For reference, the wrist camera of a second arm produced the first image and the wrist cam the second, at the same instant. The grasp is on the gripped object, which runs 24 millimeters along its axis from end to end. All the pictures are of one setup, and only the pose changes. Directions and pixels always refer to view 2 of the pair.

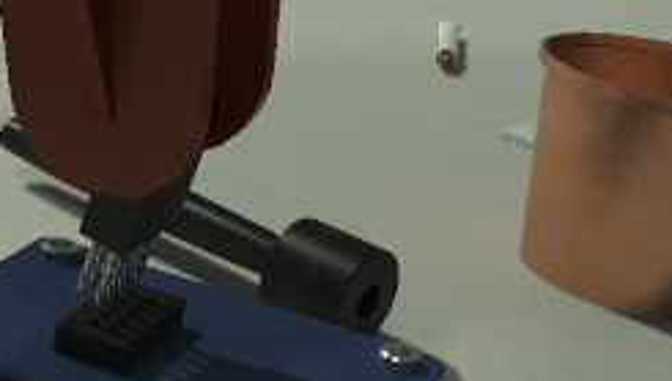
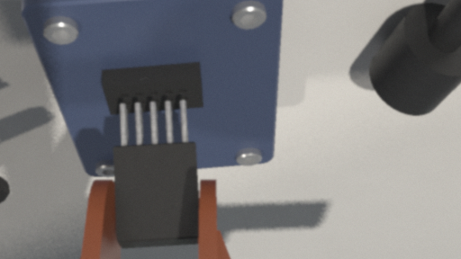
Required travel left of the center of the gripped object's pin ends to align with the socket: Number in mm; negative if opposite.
-0.3

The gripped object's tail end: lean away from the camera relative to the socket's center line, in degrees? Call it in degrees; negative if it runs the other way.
12

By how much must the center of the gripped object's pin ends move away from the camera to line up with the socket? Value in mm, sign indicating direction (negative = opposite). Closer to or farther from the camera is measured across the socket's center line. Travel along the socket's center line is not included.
2.2

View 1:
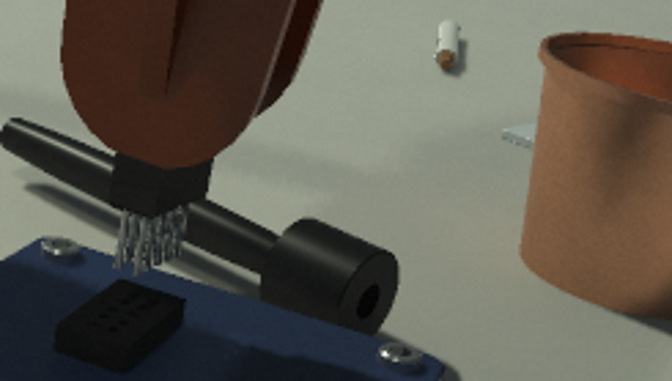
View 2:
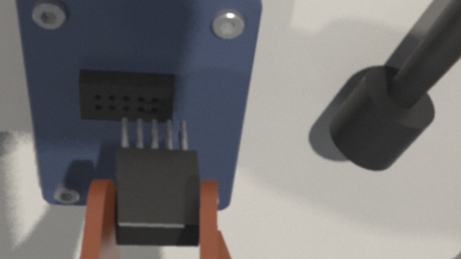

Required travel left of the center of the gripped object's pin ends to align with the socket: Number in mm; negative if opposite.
4.9

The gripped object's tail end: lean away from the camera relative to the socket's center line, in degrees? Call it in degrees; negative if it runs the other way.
0

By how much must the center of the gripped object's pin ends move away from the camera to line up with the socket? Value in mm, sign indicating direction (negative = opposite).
-0.1
